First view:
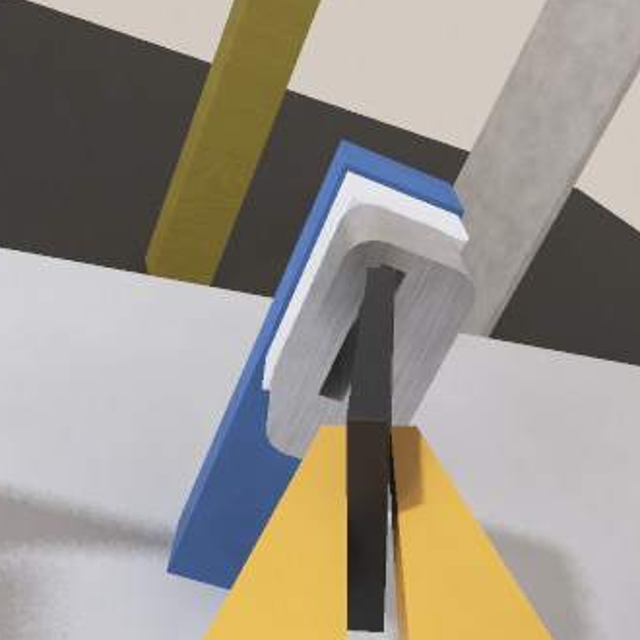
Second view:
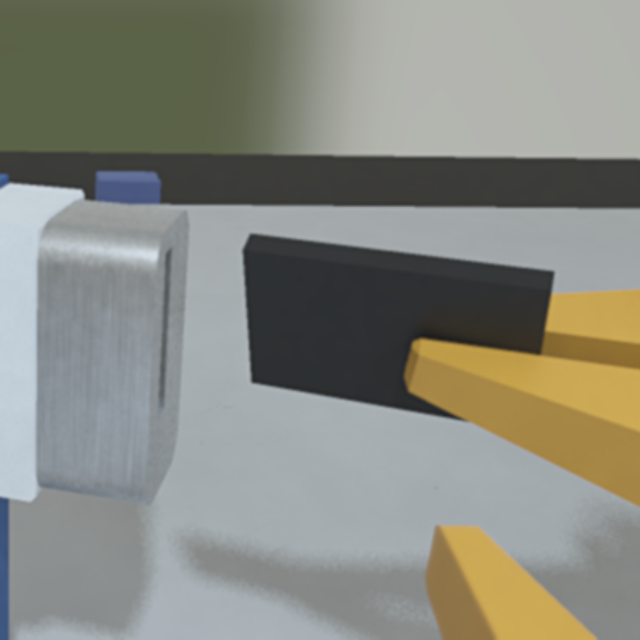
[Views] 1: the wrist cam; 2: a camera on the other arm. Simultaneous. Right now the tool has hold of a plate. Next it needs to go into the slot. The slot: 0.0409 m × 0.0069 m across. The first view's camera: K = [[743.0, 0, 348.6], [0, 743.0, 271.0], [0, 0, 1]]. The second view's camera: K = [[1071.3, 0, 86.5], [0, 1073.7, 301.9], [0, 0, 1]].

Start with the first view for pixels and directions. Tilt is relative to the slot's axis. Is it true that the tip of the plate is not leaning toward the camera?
Yes
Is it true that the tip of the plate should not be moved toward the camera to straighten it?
No
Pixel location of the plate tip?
(380, 349)
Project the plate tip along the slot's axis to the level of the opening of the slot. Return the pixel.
(374, 310)
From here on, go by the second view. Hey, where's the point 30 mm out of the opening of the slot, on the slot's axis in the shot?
(294, 350)
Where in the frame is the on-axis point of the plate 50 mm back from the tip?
(483, 347)
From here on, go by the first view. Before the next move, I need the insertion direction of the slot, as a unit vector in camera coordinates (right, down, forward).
[-0.04, -0.41, 0.91]
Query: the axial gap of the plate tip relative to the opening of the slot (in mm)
19.3 mm
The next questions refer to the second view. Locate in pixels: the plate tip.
(250, 311)
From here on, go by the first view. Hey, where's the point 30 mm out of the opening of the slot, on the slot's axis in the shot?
(367, 402)
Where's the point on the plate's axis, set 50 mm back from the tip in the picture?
(369, 486)
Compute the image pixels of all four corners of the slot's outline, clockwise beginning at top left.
(381, 263), (406, 272), (341, 402), (318, 394)
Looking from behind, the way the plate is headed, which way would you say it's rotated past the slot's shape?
Counterclockwise.
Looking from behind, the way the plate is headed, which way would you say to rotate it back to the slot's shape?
Clockwise.
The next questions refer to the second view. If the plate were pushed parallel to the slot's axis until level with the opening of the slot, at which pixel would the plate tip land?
(166, 301)
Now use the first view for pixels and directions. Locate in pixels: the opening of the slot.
(360, 335)
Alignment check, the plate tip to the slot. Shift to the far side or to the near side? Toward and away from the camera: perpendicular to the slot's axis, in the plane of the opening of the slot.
far side
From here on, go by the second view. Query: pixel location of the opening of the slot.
(164, 334)
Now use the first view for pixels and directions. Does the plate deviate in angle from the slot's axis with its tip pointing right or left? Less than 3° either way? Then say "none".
right
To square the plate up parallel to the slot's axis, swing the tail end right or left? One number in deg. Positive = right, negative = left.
6
